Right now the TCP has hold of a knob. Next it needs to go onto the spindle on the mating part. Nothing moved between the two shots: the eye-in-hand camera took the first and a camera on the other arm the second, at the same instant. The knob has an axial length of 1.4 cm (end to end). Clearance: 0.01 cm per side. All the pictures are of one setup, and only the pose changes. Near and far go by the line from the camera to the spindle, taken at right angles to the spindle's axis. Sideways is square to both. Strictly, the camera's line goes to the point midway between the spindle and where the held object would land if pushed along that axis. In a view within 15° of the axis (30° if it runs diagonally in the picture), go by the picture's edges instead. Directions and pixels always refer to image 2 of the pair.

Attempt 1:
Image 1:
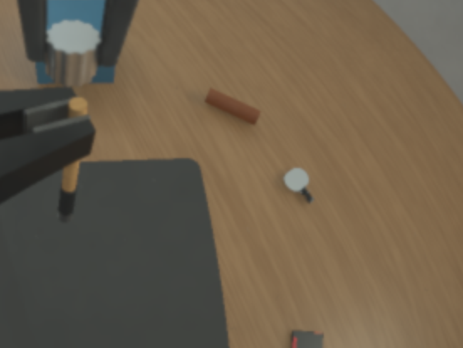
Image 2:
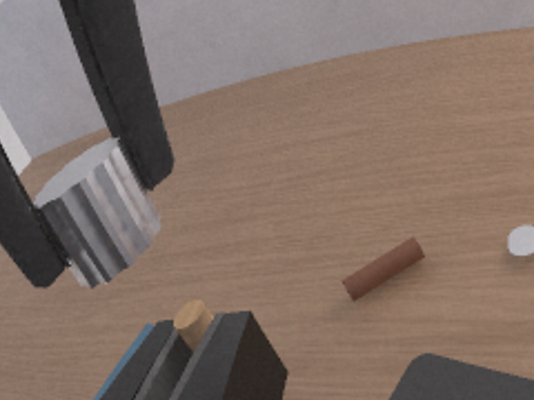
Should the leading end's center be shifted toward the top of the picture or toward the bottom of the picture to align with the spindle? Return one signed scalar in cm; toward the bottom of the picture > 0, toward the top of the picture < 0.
-0.35
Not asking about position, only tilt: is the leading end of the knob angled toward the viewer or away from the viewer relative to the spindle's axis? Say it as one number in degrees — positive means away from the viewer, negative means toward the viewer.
0
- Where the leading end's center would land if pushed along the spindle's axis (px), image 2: [174, 329]
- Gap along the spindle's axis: 1.65 cm

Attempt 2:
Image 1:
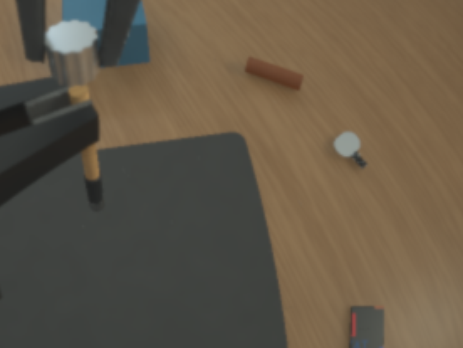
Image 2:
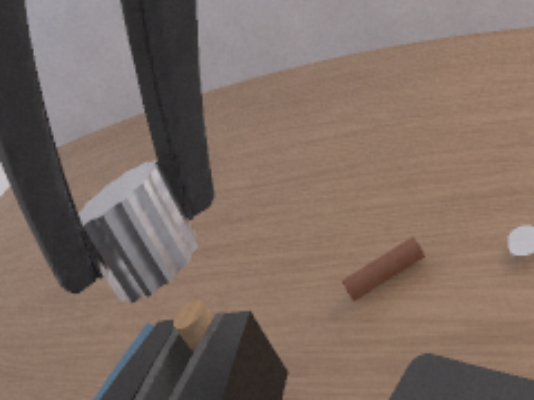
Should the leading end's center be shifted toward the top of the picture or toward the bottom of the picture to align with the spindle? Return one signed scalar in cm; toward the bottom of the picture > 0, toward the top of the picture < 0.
0.01
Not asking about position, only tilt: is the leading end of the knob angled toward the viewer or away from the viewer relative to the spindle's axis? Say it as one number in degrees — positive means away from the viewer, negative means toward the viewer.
-3
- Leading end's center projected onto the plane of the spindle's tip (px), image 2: [188, 313]
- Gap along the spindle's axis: 0.99 cm

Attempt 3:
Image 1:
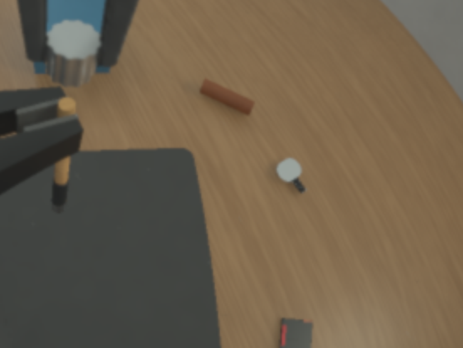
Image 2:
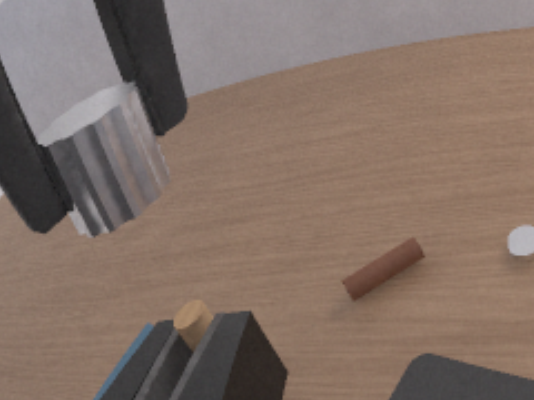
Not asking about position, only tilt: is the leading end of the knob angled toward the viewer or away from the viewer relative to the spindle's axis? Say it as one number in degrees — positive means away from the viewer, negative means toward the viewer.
5
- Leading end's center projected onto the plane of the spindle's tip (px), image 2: [198, 319]
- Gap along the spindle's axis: 2.31 cm

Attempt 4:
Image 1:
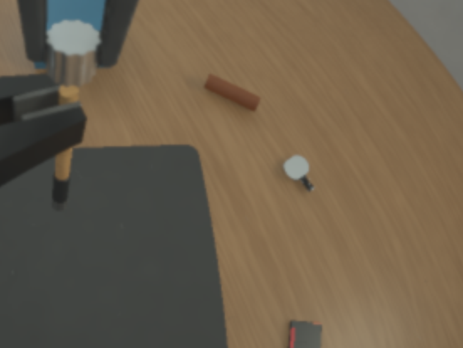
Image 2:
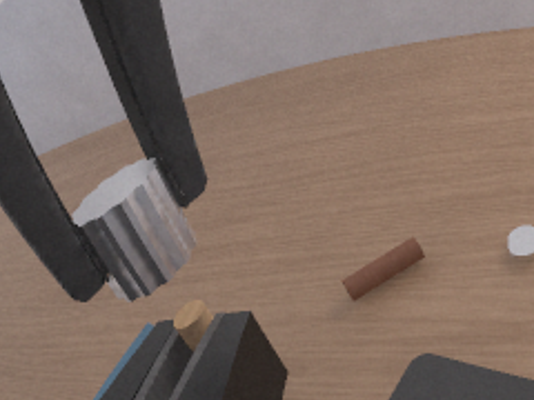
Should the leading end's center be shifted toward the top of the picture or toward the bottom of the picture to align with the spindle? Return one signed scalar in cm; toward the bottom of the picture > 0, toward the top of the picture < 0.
0.00
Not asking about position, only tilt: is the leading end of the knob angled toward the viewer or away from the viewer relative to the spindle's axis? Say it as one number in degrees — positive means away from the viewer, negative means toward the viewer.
0
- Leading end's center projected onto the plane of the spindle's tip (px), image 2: [188, 313]
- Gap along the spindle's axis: 1.05 cm

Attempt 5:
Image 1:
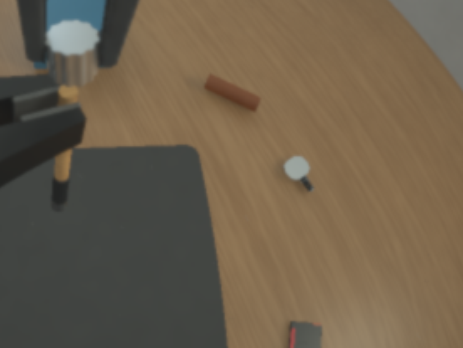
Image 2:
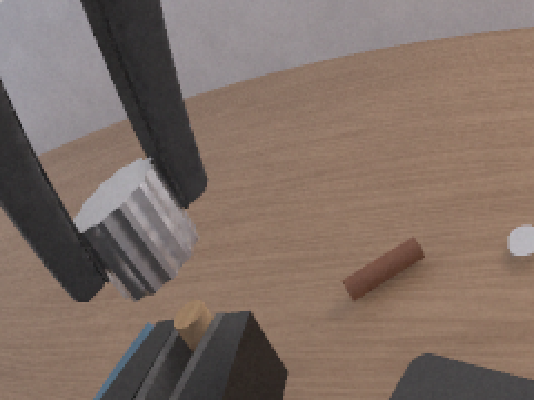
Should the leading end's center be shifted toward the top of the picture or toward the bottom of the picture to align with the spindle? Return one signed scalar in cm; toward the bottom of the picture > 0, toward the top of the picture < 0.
0.07
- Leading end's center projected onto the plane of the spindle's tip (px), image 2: [190, 308]
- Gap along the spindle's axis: 1.01 cm
